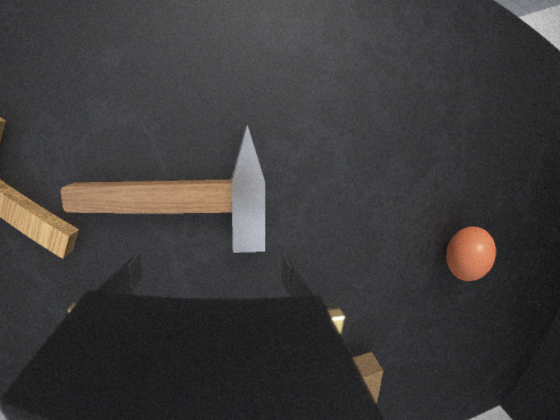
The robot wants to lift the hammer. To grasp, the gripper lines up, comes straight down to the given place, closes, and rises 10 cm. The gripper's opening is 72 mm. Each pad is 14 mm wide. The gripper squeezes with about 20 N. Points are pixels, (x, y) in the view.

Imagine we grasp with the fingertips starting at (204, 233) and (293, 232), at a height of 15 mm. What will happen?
It's held firmly, and lifts cleanly.
